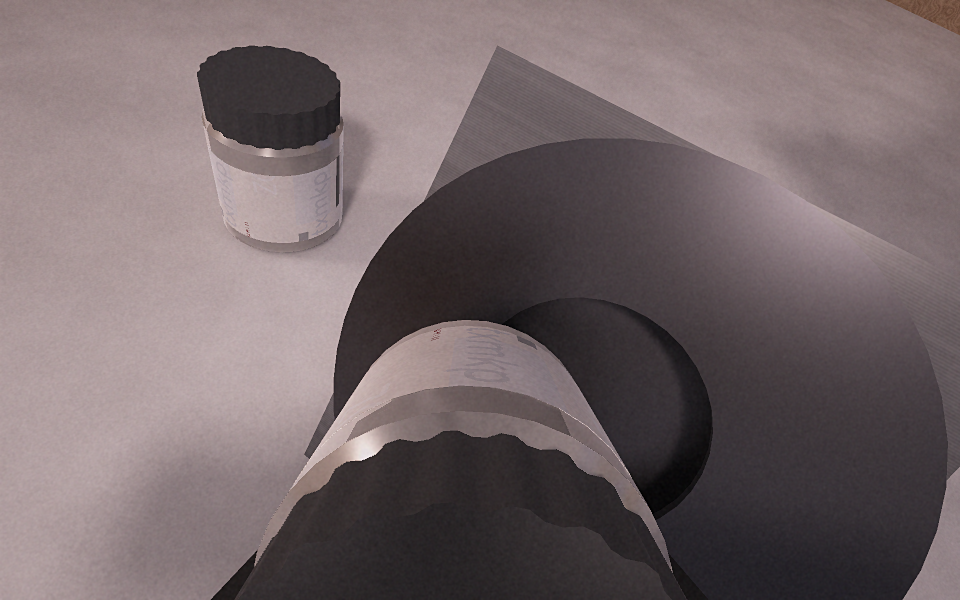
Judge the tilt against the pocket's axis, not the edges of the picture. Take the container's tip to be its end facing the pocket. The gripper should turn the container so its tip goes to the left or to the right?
So the tip goes to the right.
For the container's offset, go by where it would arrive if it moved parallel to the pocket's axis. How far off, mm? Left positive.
19.1 mm
